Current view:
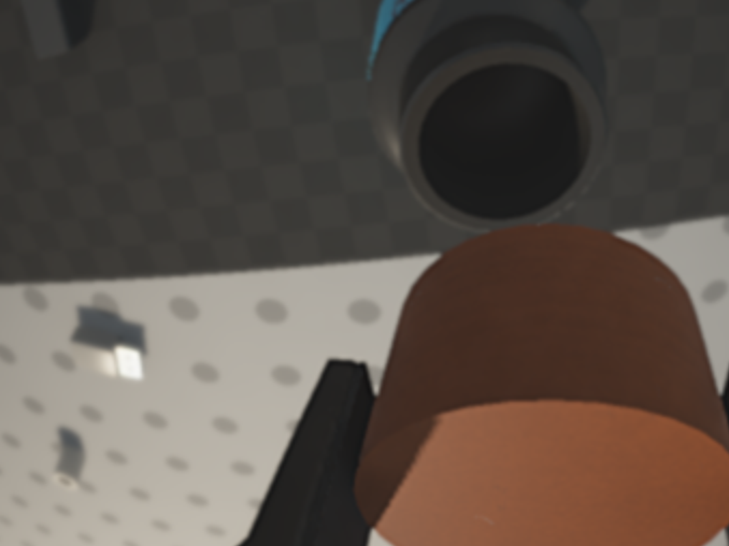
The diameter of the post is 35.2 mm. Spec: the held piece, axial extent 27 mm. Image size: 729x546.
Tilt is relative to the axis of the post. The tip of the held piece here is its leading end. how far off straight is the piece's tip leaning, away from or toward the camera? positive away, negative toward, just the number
+4°
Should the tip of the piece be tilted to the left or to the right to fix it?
The tip should be tilted to the left.
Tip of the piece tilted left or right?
Right
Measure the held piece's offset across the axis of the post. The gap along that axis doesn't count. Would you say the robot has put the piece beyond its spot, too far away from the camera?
Yes
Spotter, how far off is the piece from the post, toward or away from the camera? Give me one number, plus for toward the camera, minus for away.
-13.9 mm
